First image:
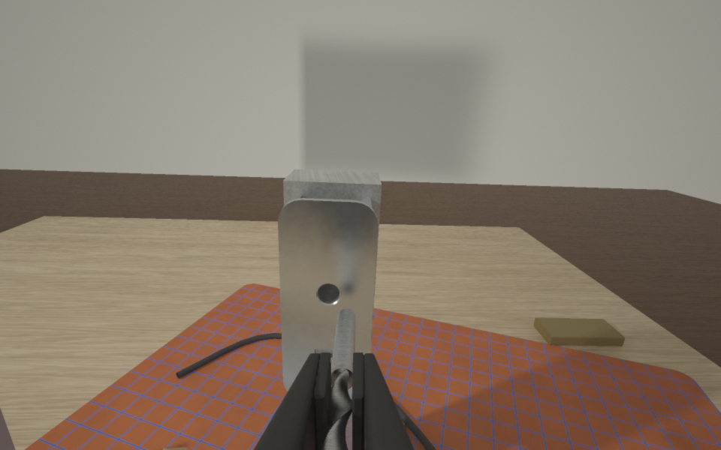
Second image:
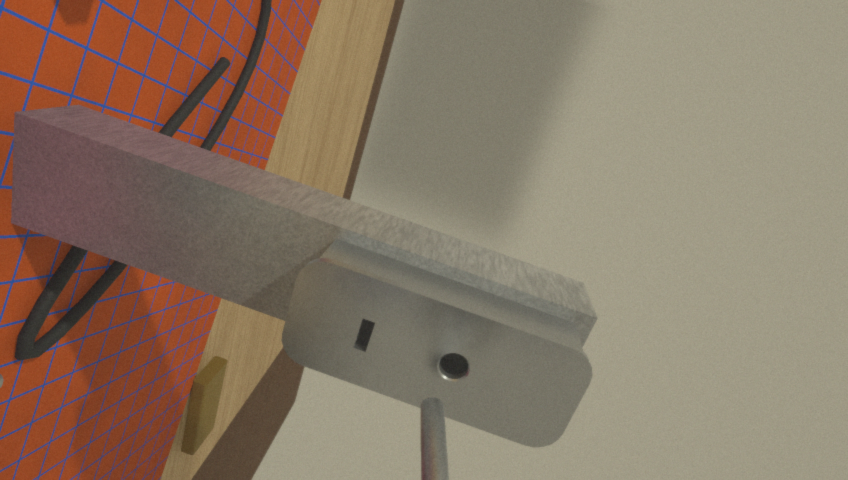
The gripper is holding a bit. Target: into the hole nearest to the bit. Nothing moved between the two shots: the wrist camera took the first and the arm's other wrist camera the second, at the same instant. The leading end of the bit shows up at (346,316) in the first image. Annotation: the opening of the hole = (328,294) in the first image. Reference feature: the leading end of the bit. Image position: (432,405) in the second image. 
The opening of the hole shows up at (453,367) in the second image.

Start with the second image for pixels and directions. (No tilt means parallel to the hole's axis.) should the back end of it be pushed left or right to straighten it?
left
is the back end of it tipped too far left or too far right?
right
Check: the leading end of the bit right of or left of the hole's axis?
left
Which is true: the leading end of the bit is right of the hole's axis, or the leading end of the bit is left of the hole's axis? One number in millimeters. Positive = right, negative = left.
-4.0
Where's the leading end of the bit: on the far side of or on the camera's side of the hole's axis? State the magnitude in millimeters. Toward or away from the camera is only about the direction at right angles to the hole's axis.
6.0 mm to the far side
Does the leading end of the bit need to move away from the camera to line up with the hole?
no
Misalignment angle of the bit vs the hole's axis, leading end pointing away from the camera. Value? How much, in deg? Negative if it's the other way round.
-1
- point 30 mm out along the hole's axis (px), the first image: (319,350)
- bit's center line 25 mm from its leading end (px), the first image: (343,357)
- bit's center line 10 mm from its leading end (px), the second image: (433,434)
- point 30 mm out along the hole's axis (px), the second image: (443,450)
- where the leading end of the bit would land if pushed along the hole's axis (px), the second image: (435,383)
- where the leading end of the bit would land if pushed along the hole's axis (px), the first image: (347,302)
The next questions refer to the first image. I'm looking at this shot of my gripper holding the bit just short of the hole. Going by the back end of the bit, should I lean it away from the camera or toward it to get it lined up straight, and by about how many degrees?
Away from the camera, 8°
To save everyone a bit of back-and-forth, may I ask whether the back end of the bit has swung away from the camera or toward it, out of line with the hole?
Toward
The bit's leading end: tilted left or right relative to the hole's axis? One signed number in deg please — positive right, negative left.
+1
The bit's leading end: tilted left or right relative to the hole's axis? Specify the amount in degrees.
1 degree right
